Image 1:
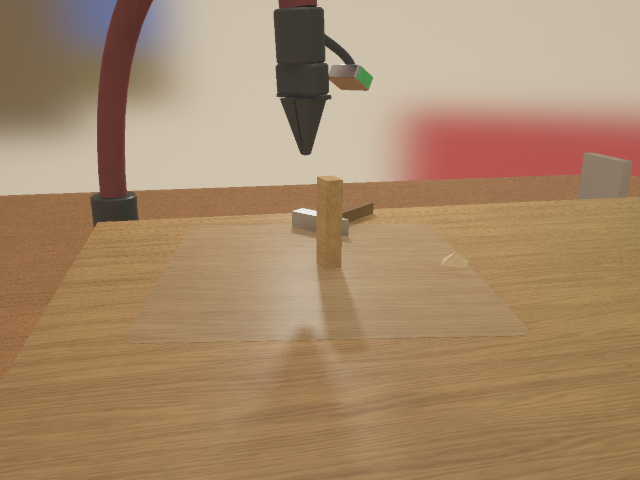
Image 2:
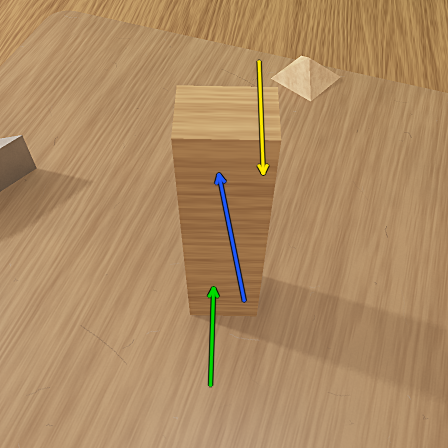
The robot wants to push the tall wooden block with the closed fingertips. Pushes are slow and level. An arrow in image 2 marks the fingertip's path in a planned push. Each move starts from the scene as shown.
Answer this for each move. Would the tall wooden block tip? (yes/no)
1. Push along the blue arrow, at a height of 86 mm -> yes
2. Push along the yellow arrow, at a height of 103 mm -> yes
